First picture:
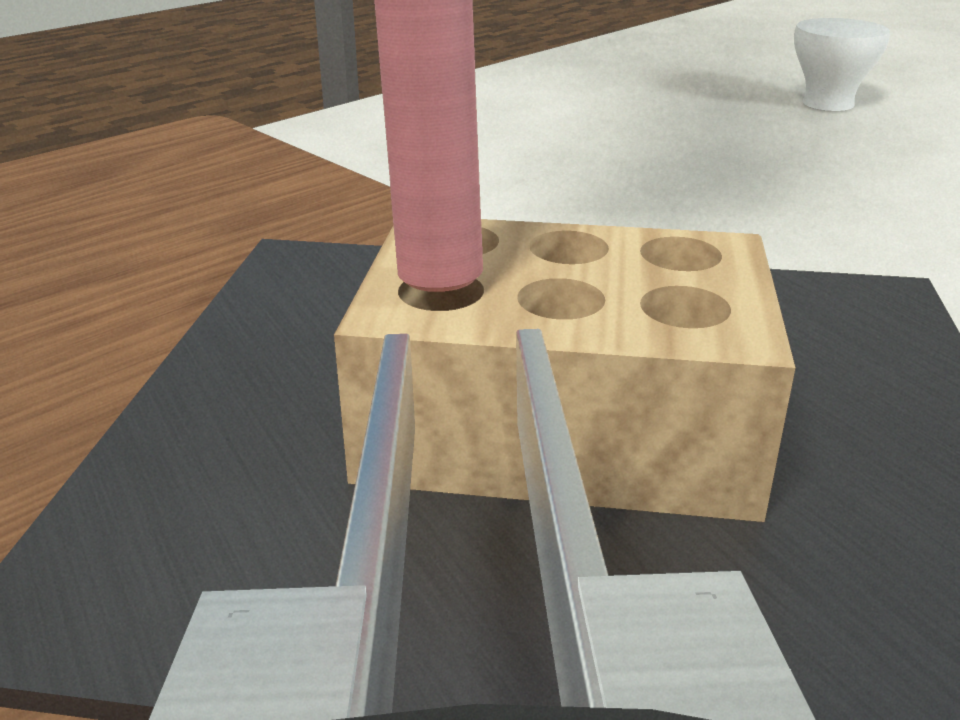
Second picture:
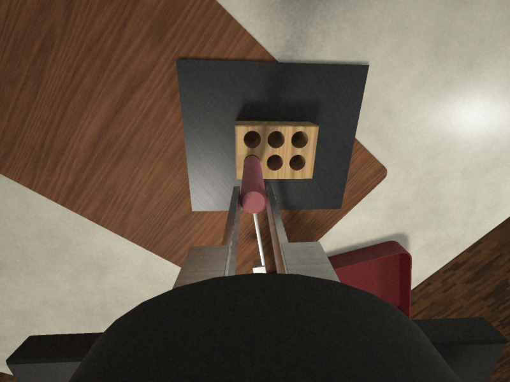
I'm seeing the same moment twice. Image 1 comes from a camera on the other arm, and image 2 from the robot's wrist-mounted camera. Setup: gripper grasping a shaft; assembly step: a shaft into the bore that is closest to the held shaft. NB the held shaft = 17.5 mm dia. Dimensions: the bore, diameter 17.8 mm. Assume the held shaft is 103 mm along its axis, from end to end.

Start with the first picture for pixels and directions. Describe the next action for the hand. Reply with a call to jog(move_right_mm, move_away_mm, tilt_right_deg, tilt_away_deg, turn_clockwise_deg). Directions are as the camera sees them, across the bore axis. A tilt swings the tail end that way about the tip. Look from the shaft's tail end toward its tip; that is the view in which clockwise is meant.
jog(0.0, -0.2, 2, -4, 0)
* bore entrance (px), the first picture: (441, 290)
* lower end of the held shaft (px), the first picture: (440, 277)
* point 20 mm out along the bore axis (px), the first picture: (438, 199)
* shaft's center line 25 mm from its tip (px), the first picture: (433, 157)
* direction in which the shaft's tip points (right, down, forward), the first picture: [0.04, 0.89, 0.46]
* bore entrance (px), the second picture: (251, 162)
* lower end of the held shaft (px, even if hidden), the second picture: (252, 163)
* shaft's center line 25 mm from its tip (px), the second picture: (252, 169)
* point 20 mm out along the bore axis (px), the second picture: (253, 168)
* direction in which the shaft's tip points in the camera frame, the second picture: [-0.02, -0.35, 0.94]
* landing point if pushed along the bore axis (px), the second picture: (251, 162)
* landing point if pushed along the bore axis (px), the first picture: (441, 290)
